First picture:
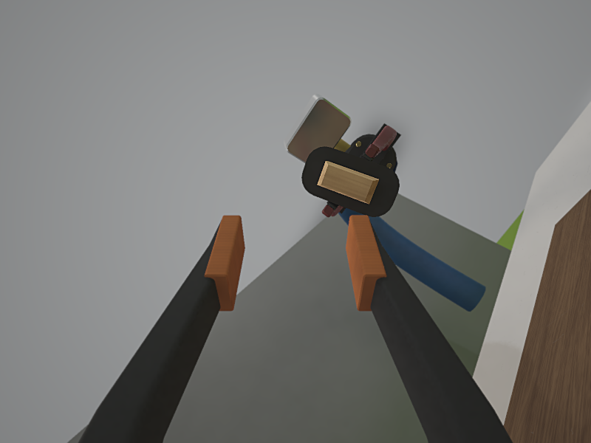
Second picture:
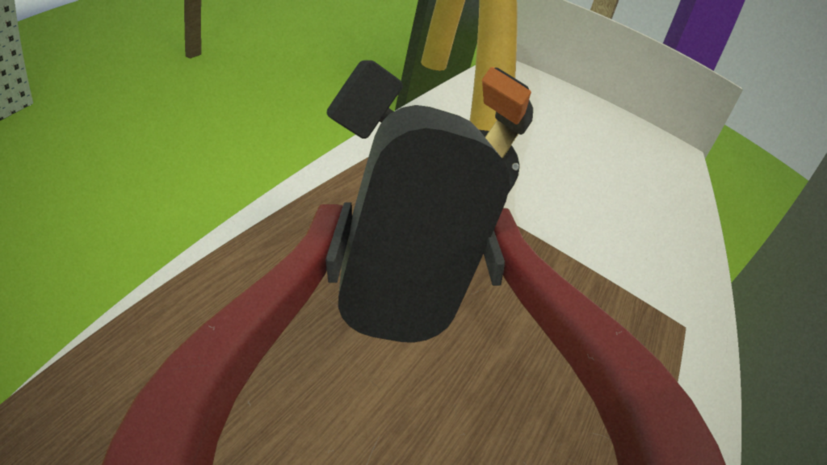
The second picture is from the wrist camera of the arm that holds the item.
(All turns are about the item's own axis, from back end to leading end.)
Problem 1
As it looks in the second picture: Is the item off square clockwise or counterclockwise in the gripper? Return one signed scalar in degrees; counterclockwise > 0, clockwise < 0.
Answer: -16
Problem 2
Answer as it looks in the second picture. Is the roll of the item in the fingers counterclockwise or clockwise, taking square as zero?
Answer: Clockwise
